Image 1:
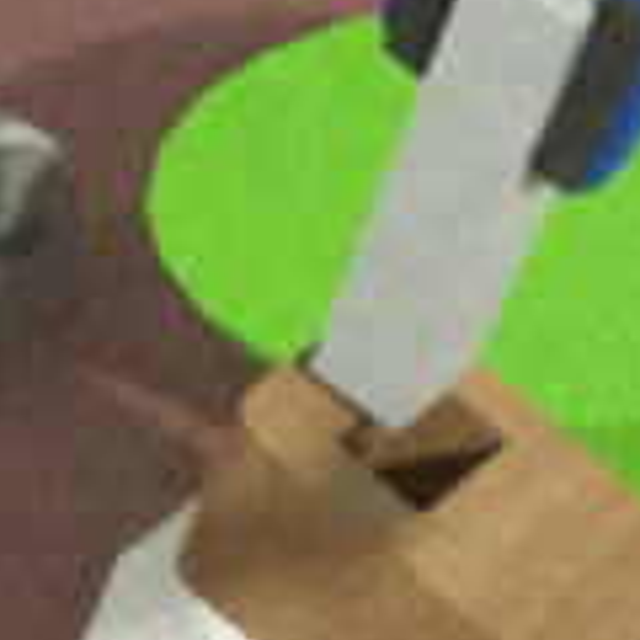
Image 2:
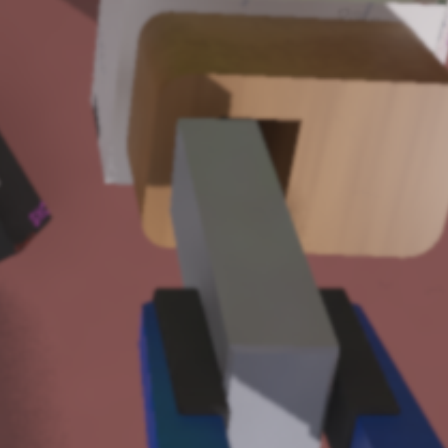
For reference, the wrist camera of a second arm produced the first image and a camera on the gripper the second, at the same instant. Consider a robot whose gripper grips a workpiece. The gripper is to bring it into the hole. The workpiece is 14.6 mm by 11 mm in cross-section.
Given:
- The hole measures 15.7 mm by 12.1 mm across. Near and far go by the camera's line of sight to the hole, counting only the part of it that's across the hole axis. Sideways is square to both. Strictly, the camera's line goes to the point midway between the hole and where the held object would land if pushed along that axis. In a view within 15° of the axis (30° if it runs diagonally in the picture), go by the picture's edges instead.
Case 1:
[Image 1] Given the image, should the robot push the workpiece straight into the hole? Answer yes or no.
No. Swing the workpiece's tail end 2° to the right, pivoting on its leading end. Roll it 3° clockwise, as seen from its tail end. Move the workpiece 0.0061 m to the right and 0.0039 m toward the viewer. Then slide it straight in.
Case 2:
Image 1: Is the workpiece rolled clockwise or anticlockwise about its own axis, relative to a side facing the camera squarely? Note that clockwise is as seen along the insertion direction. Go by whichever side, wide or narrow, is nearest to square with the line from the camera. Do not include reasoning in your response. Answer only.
clockwise
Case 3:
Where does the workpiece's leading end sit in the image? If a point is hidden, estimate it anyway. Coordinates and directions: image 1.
[393, 368]
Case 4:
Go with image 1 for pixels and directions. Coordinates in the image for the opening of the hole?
[424, 440]
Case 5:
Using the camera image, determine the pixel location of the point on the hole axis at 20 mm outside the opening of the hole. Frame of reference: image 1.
[486, 321]
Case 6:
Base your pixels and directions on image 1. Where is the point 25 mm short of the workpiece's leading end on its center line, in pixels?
[463, 205]
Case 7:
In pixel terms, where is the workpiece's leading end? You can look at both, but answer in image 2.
[211, 164]
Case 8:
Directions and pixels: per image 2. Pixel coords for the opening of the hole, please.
[252, 167]
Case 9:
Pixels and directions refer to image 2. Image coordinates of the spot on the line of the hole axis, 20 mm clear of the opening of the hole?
[279, 232]
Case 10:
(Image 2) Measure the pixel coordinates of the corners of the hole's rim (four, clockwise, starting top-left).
[220, 116], [302, 120], [283, 215], [204, 212]
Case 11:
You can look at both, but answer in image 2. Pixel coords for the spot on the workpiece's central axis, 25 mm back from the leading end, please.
[233, 249]
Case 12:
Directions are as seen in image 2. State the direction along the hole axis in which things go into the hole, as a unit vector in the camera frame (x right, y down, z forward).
[0.00, -0.55, 0.84]
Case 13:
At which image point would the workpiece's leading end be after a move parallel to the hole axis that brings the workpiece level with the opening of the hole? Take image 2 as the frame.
[207, 154]
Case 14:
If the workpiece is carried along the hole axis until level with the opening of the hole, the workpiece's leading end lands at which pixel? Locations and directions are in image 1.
[383, 388]
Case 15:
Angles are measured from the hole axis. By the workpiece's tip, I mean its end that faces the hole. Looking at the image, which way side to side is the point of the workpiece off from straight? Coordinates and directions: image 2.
Right
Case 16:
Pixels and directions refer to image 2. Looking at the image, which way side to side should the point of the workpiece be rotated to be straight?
Left
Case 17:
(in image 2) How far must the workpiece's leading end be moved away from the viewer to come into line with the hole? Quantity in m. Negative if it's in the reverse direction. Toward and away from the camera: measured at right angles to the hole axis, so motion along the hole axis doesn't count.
+0.0048
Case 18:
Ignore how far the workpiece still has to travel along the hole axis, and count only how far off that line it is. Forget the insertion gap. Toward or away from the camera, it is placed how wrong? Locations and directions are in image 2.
Too much toward the camera
